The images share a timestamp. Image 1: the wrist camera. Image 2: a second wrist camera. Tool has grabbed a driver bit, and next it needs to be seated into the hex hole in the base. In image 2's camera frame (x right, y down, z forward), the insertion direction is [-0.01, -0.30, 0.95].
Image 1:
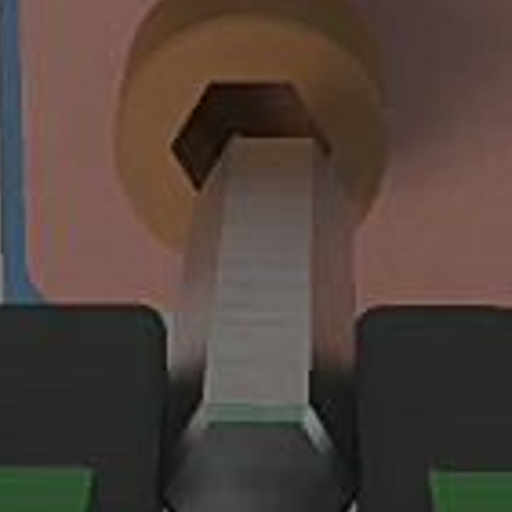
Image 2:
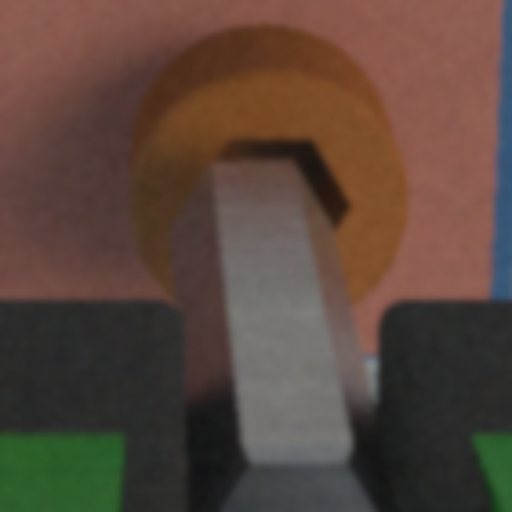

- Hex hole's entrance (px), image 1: (250, 148)
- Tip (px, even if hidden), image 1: (272, 200)
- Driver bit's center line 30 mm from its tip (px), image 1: (259, 416)
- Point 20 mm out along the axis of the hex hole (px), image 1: (247, 281)
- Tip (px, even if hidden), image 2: (251, 224)
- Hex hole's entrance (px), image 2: (269, 206)
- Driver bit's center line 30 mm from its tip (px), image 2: (284, 452)
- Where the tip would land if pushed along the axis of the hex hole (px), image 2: (247, 191)
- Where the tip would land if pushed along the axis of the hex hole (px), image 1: (272, 162)

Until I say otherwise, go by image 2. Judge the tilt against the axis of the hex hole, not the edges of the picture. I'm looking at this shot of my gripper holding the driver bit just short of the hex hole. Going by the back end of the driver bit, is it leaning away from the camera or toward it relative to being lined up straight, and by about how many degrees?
Away from the camera, 2.1°

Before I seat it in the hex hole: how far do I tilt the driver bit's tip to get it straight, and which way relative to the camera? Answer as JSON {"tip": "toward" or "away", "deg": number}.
{"tip": "away", "deg": 2.1}

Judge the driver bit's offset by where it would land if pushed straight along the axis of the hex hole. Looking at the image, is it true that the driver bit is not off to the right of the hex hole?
Yes

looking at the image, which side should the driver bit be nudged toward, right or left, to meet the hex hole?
right

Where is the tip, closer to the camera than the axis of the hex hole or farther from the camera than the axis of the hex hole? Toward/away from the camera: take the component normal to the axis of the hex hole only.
Closer

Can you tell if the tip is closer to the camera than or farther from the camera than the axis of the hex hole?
Closer

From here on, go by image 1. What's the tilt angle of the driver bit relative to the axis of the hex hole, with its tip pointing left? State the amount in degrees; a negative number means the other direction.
-1.1

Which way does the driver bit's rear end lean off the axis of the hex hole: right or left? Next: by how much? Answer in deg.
Left, 1.1°
